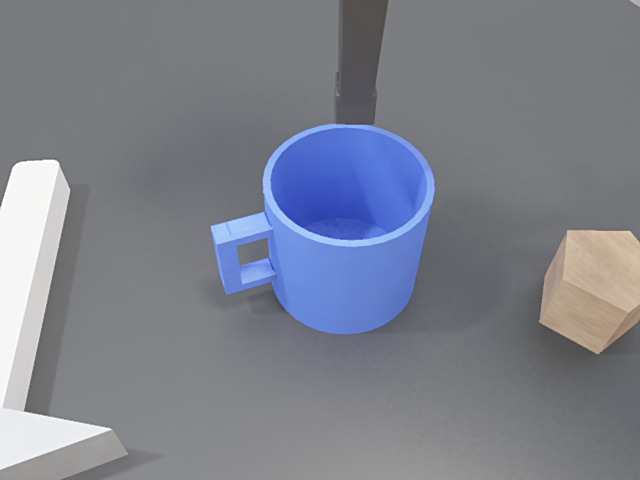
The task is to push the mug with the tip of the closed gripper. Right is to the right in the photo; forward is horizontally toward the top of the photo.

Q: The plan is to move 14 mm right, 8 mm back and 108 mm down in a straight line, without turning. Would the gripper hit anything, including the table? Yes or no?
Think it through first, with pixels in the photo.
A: Path of the gripper's tip: (353, 113) to (368, 265)
Height above the table: 106 mm to -2 mm
After 103 mm, a finger hits the mug at (381, 249).
Answer: Yes
